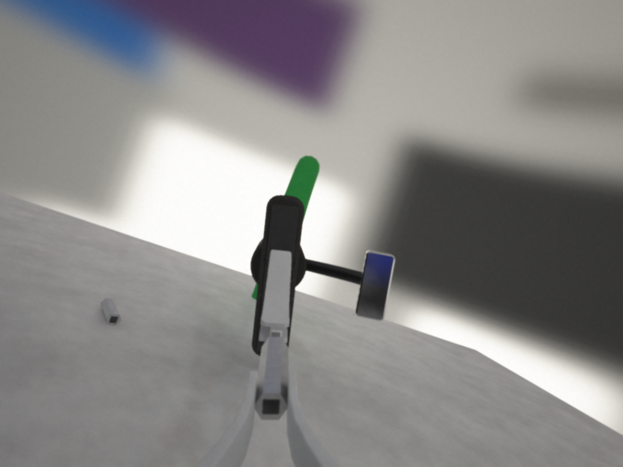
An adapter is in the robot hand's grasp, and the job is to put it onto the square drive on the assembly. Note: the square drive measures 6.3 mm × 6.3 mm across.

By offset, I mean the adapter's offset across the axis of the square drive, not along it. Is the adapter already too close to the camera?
No
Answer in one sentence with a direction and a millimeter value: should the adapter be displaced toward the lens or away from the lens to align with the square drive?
It should be displaced 1.5 mm toward the lens.
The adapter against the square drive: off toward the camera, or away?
away
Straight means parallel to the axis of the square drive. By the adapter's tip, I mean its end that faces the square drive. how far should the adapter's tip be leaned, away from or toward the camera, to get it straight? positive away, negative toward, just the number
+6°
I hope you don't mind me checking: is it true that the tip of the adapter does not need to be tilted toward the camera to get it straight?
Yes
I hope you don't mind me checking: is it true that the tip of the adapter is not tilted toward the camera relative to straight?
No
